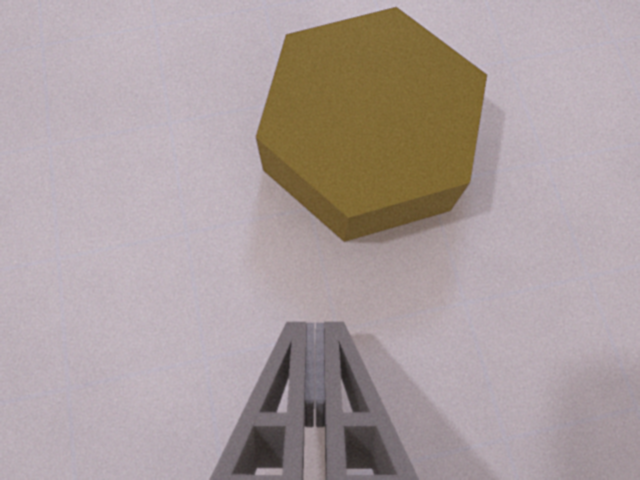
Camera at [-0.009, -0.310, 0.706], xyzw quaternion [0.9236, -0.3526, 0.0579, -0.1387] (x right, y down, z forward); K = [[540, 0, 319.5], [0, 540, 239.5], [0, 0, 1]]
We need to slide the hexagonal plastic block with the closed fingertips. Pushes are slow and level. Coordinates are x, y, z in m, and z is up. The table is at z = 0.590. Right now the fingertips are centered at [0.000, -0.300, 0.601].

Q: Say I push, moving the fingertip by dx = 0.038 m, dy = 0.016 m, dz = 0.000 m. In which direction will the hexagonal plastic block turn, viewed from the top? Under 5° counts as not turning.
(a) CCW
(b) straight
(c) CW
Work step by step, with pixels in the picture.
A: The push goes from [315, 334] to [398, 158].
In the picture, it goes mostly up.
The center of mass is at [370, 124]. Projected to the push's height, it's at [371, 118].
The push's line passes right of the center of mass.
Pushing up, right of the center of mass, turns it counterclockwise.
Answer: a
